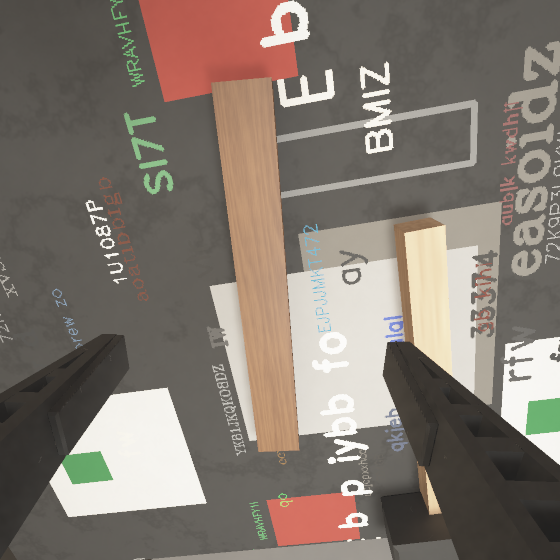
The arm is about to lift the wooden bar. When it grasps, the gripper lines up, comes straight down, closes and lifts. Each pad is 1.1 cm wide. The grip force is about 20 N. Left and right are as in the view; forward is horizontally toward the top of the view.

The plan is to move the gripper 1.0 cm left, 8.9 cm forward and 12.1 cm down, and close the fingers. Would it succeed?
No

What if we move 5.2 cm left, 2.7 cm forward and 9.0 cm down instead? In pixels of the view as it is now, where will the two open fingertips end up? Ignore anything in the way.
(89, 200) and (234, 203)

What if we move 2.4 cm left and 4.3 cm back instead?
(74, 467) and (294, 474)
